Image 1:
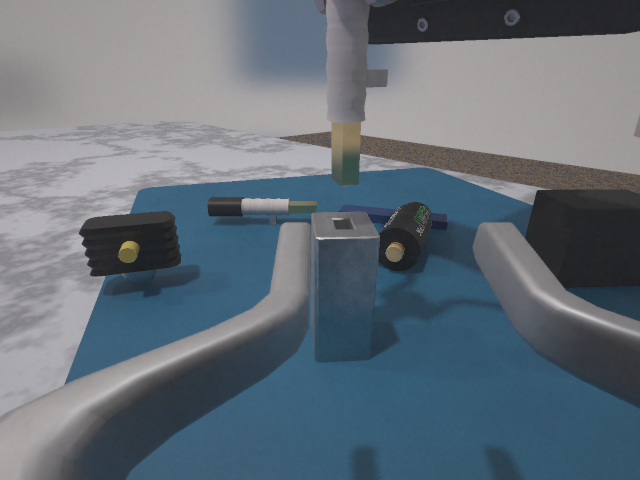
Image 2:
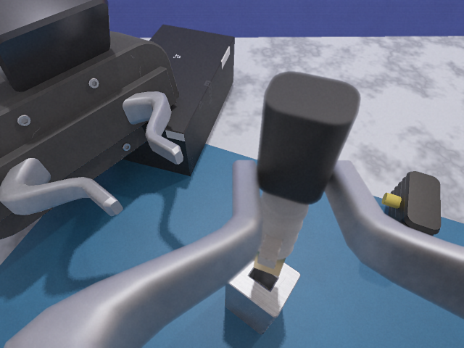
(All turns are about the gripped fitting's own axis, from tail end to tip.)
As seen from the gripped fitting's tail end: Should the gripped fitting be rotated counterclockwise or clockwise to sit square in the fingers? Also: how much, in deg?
21 deg counterclockwise
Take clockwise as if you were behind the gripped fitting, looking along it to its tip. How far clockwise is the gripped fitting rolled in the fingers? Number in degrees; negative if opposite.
21
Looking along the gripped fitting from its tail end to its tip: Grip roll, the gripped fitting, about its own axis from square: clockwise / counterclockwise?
clockwise
